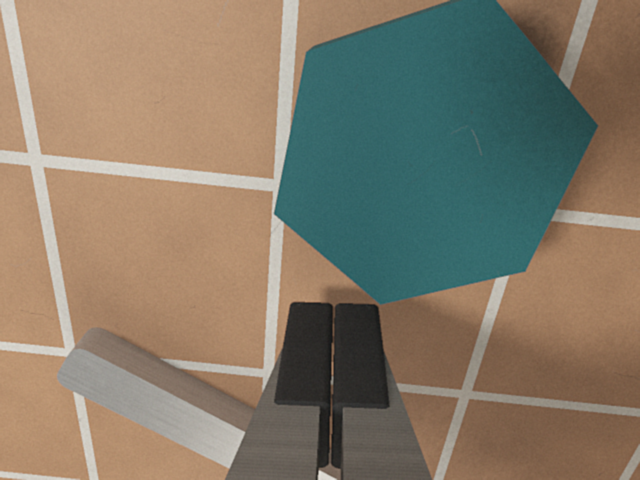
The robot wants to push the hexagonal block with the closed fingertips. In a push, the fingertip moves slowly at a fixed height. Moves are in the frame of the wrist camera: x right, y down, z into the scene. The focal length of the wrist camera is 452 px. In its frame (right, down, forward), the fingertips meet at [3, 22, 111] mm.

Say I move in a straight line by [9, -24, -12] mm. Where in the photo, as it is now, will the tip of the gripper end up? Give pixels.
[375, 232]

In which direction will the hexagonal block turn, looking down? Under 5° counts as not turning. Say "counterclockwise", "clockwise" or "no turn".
no turn

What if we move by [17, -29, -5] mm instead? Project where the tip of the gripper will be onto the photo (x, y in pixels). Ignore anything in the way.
[407, 212]

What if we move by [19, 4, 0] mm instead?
[410, 348]
